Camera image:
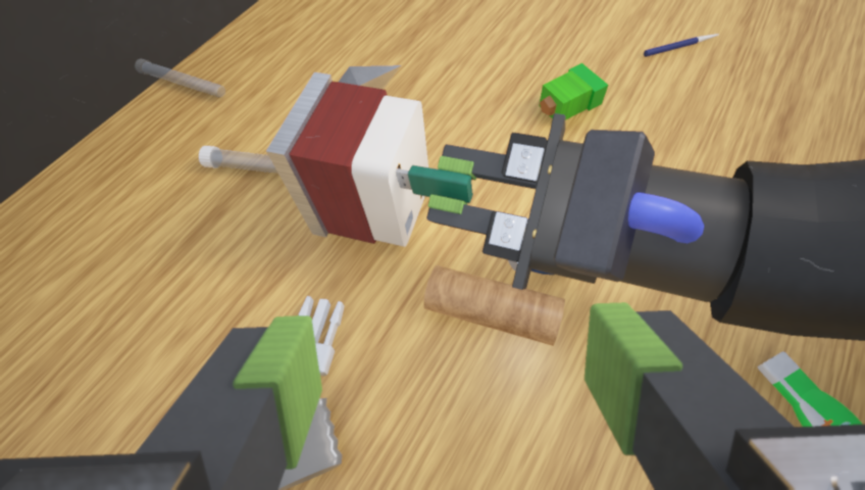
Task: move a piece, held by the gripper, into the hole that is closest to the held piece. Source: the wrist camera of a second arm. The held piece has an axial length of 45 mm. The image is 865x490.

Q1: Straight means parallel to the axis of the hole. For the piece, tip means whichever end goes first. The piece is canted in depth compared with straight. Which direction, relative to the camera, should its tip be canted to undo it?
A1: Toward the camera
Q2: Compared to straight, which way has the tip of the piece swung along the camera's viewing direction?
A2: Away from the camera
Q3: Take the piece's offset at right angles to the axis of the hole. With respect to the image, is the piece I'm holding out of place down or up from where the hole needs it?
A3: down
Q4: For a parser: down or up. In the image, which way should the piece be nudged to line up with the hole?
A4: up
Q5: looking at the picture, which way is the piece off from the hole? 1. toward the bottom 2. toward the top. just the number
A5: 1
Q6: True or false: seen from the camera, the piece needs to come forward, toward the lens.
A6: False
